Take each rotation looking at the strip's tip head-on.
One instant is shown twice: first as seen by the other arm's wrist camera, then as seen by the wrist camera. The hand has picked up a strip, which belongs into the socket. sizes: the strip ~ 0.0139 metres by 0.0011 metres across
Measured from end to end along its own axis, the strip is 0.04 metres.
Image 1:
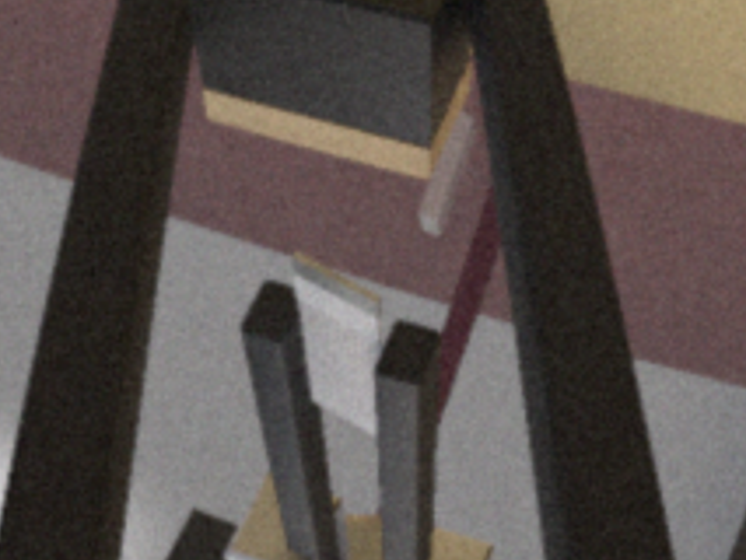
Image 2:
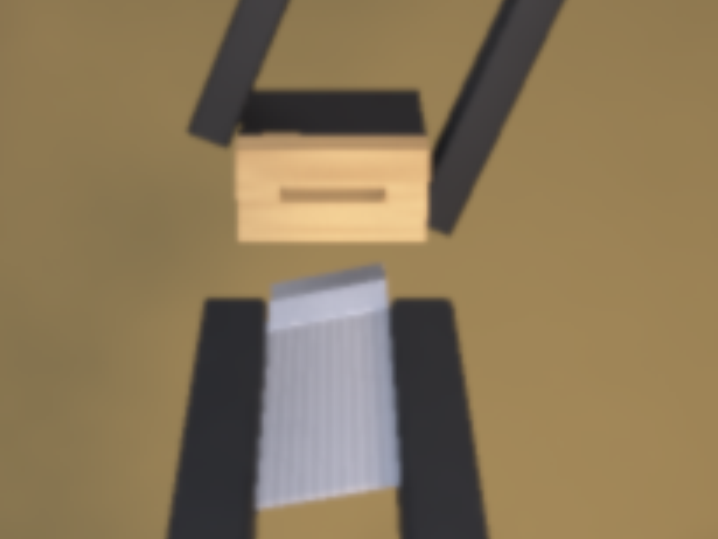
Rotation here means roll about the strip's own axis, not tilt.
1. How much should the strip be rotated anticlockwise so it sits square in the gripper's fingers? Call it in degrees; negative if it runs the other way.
13
